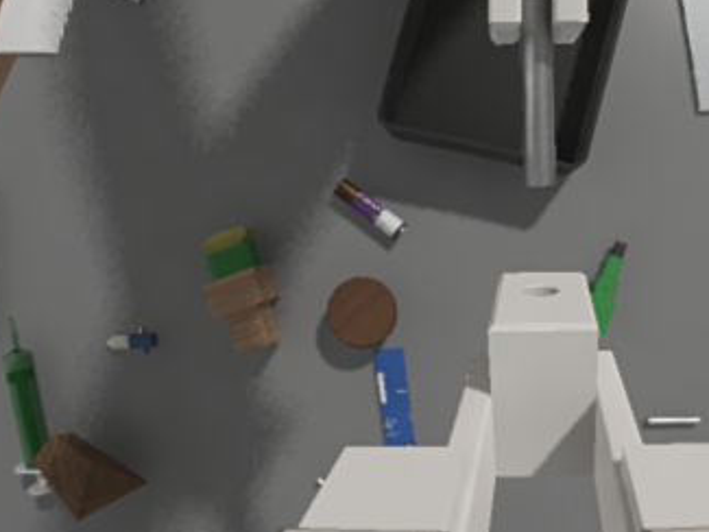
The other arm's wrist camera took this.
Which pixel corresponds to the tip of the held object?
(539,184)
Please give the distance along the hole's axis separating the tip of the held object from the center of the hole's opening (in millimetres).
18.4
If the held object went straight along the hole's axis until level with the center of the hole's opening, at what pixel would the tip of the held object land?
(540,291)
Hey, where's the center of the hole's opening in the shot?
(540,290)
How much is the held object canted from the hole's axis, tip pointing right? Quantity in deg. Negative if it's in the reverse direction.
0
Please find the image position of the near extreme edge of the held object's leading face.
(539,186)
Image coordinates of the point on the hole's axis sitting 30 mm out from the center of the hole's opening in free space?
(538,114)
